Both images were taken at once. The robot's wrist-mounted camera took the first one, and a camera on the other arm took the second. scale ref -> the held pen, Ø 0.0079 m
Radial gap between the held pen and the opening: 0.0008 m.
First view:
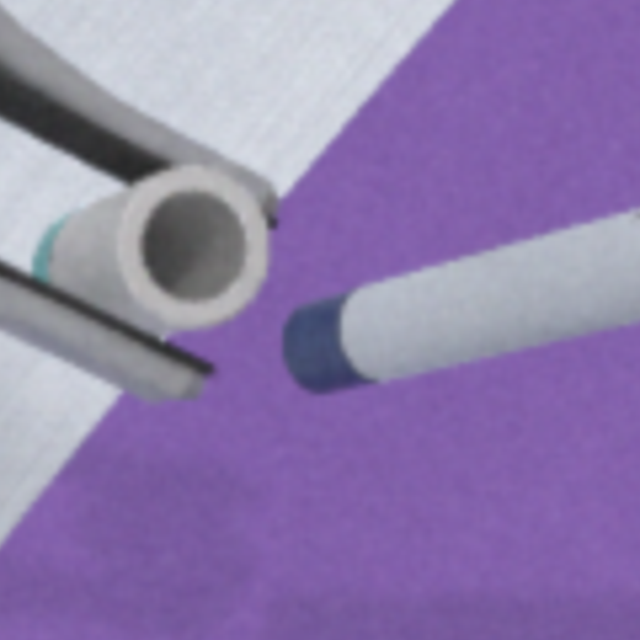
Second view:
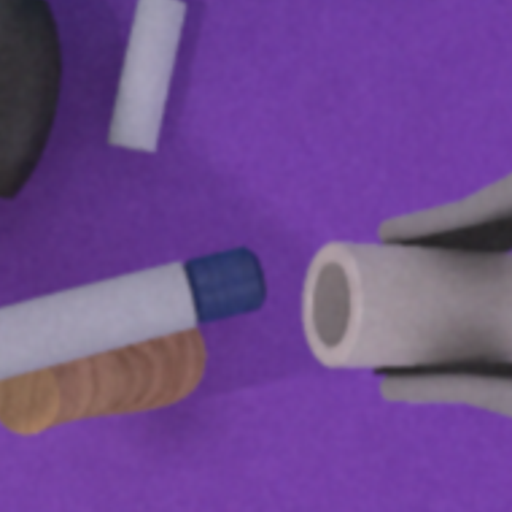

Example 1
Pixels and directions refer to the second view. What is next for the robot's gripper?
Swing the held pen's back end 15 degrees toward the top of the picture and 13 degrees to the near side, pivoting on its leading end. Shift the held pen 3.0 mm toward the bottom of the picture and 12.5 mm to the near side. Then slide it straight in.
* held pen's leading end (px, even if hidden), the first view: [311, 350]
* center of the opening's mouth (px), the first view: [195, 246]
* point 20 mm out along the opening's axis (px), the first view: [269, 224]
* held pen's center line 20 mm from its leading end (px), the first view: [467, 309]
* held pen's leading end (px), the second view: [259, 275]
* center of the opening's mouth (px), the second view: [328, 304]
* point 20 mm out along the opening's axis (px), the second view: [155, 301]
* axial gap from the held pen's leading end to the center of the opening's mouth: 2.9 mm
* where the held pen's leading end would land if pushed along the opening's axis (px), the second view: [281, 276]
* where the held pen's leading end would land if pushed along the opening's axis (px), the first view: [300, 351]

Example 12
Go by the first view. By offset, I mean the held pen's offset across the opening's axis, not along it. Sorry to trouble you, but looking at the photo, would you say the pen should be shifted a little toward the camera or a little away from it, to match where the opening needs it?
toward

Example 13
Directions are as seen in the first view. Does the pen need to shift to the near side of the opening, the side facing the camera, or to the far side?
near

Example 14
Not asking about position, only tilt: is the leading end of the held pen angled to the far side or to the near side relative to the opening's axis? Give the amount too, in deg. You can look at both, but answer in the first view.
20 degrees to the near side

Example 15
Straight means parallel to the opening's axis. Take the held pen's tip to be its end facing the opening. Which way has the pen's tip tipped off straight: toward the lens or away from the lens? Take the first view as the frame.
Toward the lens, by 20°.

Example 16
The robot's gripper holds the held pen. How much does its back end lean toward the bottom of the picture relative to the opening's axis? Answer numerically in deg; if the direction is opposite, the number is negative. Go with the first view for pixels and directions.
-3

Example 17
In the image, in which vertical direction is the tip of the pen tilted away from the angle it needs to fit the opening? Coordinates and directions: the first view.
Down
